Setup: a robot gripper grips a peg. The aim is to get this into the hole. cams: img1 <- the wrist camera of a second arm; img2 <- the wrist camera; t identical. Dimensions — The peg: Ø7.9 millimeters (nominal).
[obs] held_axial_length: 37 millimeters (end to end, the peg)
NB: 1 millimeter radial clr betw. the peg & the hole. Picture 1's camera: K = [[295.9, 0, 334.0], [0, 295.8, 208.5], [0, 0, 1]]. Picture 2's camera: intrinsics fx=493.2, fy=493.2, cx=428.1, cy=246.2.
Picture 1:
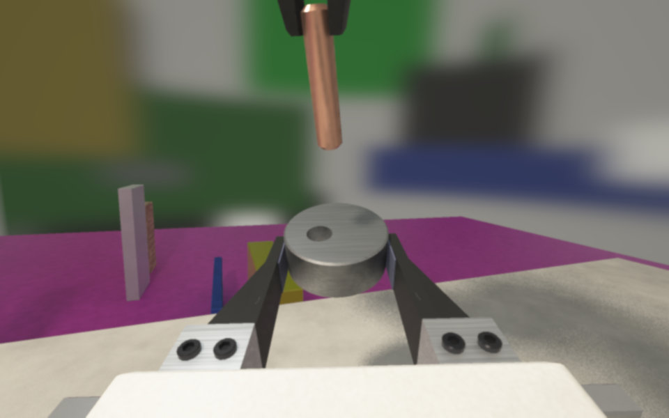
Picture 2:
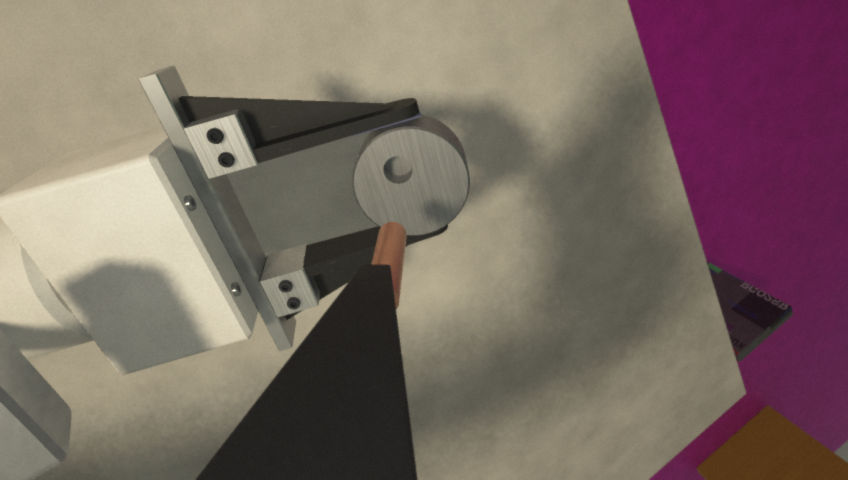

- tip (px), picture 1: [330, 147]
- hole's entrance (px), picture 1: [319, 233]
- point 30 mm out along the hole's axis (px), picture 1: [314, 159]
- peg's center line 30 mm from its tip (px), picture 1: [318, 38]
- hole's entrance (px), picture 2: [398, 170]
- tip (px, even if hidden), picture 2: [393, 232]
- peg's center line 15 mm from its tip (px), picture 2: [388, 256]
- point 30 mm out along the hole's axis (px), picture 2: [392, 208]
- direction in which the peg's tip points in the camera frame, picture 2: [0.01, -0.44, 0.90]
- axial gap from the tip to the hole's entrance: 34 mm
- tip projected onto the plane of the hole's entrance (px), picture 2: [398, 184]
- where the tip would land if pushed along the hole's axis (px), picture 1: [333, 235]
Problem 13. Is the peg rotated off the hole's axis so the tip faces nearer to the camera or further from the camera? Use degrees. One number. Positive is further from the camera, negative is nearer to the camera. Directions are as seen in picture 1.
-1
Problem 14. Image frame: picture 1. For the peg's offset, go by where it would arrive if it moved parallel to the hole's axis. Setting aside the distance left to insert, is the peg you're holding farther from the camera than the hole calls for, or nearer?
Nearer
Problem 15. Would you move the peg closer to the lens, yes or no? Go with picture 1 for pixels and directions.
No
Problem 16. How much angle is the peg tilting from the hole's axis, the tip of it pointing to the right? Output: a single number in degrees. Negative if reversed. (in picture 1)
4
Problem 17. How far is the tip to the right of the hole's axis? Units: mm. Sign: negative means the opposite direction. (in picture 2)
1
